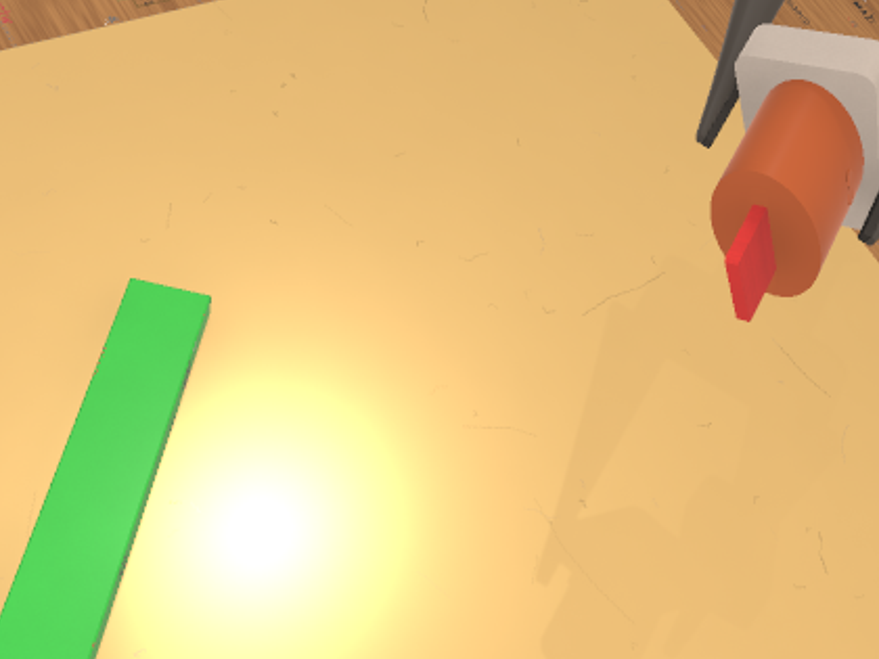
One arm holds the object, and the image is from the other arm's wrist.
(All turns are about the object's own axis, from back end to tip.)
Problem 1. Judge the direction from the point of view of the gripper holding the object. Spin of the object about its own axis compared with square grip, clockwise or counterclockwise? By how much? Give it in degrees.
clockwise, 30°
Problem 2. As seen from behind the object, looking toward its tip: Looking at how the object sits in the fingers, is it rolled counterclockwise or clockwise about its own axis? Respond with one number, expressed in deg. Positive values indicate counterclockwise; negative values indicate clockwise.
-30
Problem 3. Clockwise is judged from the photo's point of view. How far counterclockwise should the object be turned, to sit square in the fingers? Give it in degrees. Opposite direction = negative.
-30
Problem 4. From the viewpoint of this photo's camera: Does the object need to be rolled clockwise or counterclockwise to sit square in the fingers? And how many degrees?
clockwise, 30°
